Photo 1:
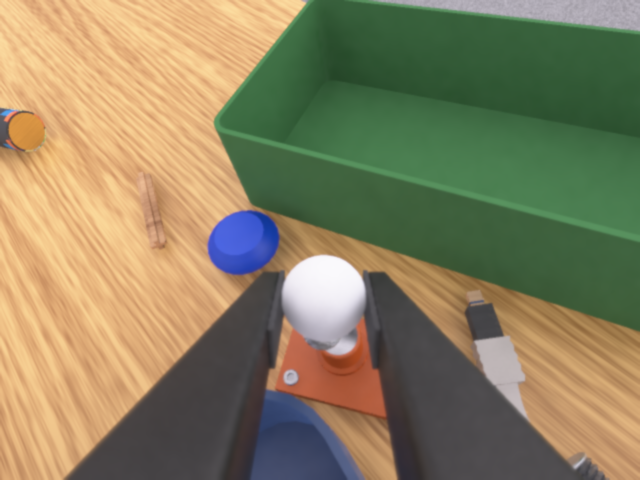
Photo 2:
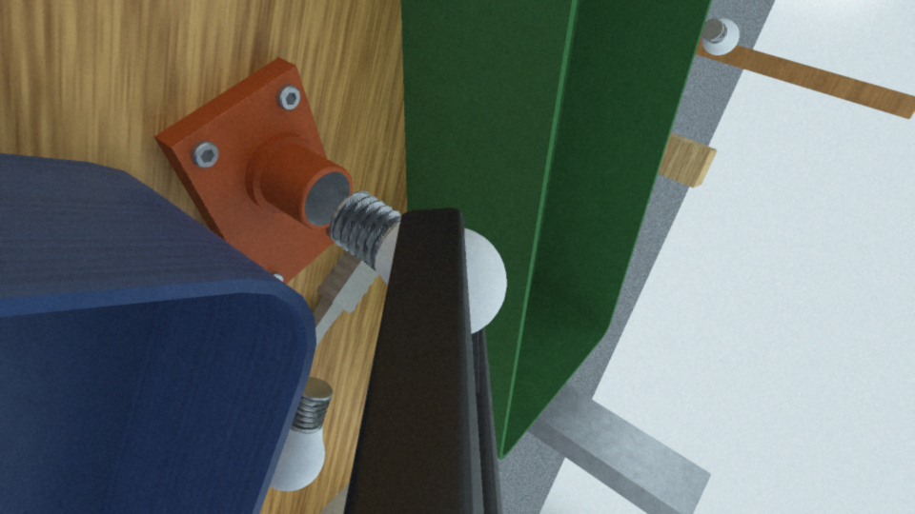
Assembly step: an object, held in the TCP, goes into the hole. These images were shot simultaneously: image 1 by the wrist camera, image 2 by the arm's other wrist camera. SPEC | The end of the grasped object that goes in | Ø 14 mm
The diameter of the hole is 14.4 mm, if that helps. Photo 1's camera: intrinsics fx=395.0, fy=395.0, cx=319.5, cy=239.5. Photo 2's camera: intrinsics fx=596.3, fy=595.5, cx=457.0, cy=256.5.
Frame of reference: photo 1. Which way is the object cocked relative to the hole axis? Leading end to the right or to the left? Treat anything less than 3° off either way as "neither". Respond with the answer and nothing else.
left
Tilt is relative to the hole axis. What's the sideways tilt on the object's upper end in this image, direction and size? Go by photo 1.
Right, 7.5°
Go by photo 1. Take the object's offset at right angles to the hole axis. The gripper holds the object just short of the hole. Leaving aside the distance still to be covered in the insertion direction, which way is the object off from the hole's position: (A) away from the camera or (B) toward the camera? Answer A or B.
B
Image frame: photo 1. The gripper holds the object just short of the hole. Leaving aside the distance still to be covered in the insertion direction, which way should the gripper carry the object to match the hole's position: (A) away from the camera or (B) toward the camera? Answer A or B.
A
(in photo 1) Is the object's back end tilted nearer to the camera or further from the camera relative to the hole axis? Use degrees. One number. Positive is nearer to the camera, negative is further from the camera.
+2.5
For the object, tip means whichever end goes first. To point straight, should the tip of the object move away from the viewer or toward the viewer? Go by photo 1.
toward
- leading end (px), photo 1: (322, 331)
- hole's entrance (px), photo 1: (338, 335)
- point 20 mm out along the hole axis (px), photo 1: (332, 316)
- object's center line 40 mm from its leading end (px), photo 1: (324, 281)
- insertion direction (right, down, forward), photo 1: [0.13, 0.52, 0.85]
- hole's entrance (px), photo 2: (328, 199)
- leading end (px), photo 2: (349, 216)
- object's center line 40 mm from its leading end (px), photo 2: (492, 309)
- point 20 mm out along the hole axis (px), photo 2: (387, 233)
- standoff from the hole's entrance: 11.7 mm
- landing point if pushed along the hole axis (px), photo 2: (314, 195)
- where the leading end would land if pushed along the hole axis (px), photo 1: (326, 341)
